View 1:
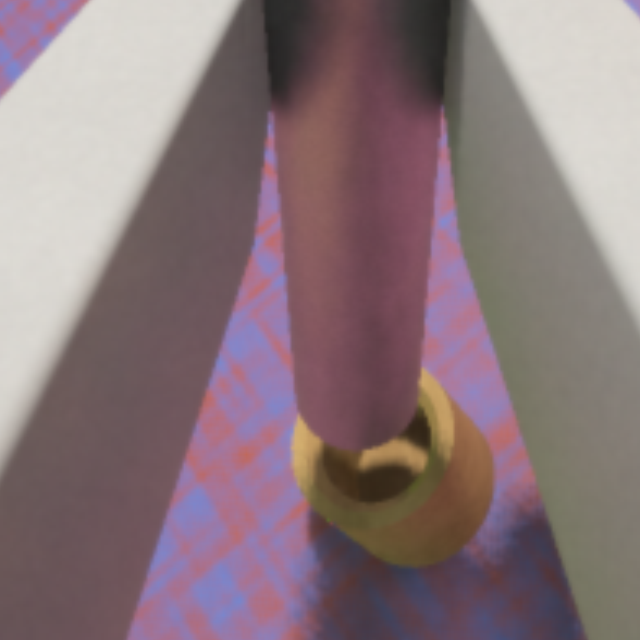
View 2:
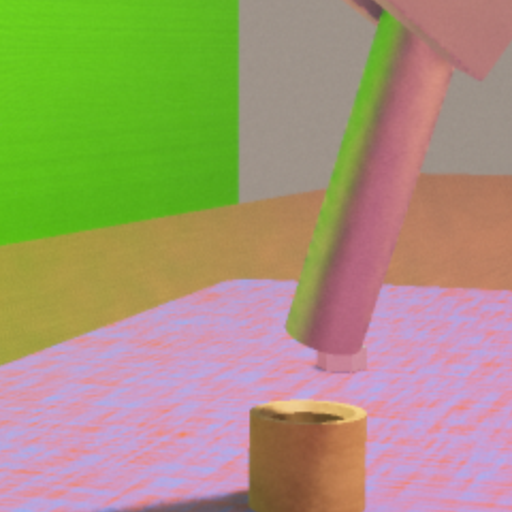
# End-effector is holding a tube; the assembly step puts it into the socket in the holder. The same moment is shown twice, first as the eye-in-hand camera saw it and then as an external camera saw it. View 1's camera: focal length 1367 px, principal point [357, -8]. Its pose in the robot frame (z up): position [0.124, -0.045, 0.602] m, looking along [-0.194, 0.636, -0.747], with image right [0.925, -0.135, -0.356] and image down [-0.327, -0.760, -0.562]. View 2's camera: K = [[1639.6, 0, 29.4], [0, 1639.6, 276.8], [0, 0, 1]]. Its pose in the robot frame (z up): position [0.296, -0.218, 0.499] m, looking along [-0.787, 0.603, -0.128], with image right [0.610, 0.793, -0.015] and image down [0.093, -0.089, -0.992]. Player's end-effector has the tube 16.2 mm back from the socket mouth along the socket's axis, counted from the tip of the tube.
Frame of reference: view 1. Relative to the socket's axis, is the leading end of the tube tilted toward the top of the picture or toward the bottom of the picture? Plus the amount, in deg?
3° down
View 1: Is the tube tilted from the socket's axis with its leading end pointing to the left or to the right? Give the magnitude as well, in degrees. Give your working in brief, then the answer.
Leading end at [357, 389]
50 mm back along its center line: [357, 174]
If it were straight, that would be at [179, 215]
The difference has a component of 166.2 px to the right
At about 9.36 px/mm, that's 166.2 / 9.36 = 17.8 mm
Its rear end leans asin(17.8 / 50) = 21° that way, so its leading end points to the left
=> 21° left
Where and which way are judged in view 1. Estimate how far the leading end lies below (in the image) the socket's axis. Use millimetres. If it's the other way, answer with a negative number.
-0.6
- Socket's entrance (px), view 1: [371, 438]
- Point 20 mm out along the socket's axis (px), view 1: [315, 387]
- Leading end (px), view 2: [323, 336]
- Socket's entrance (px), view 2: [307, 412]
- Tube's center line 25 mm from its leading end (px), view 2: [359, 223]
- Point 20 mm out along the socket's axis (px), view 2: [308, 315]
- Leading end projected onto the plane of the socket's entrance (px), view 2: [322, 415]
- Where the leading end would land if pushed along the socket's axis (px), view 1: [399, 431]
